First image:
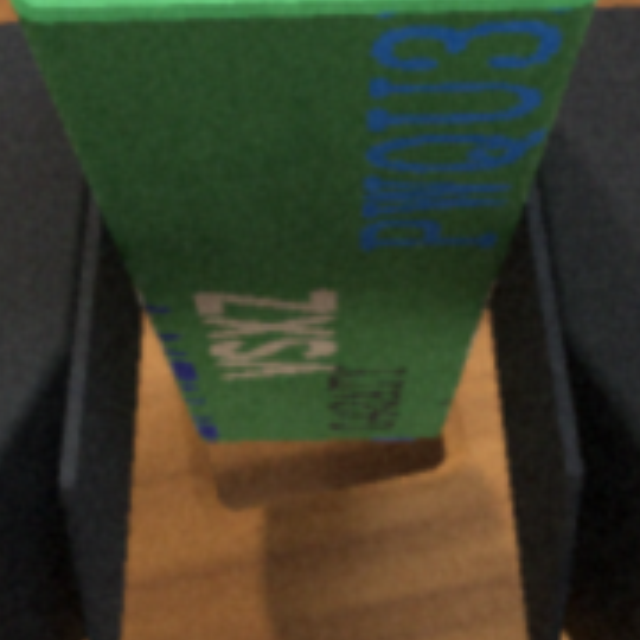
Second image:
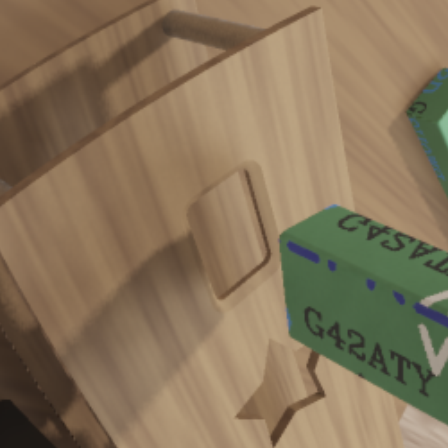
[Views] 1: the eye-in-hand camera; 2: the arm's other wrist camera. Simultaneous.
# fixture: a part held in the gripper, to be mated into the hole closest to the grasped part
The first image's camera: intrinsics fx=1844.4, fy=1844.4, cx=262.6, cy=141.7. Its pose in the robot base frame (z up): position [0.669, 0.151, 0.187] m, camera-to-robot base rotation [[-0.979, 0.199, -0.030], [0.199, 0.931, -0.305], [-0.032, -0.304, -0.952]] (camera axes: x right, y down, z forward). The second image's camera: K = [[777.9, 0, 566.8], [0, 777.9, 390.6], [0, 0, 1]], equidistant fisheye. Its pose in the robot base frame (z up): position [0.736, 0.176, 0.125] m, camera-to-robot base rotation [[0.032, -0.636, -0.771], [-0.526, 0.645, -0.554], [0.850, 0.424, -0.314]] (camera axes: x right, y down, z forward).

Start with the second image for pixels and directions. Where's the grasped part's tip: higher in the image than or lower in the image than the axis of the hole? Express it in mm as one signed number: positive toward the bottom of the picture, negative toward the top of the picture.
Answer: -0.8
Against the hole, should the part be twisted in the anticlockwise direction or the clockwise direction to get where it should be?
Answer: anticlockwise
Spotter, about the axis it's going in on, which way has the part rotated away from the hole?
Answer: Clockwise
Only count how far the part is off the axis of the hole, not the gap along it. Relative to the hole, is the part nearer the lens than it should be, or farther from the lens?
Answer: Farther
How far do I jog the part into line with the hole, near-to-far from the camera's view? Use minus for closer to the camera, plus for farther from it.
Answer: -0.7 mm
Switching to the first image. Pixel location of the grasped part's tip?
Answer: (318, 363)
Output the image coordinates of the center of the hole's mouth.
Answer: (320, 413)
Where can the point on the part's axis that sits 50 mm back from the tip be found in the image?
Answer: (311, 157)
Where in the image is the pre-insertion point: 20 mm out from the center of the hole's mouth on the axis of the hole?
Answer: (319, 367)
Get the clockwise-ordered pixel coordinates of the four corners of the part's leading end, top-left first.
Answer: (196, 290), (437, 284), (444, 438), (196, 443)
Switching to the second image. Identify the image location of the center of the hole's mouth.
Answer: (235, 238)
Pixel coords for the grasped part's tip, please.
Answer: (311, 271)
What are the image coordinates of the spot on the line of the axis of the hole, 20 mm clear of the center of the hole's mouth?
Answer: (324, 283)
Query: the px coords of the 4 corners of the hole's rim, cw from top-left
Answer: (188, 212), (251, 167), (277, 261), (223, 306)
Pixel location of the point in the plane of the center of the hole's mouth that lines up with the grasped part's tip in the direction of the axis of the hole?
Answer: (241, 235)
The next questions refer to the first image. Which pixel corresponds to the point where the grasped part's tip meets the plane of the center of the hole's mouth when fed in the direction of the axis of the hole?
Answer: (319, 400)
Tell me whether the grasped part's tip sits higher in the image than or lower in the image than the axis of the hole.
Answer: higher
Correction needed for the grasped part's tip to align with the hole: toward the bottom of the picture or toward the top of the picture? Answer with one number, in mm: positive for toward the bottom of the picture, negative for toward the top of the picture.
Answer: +1.0
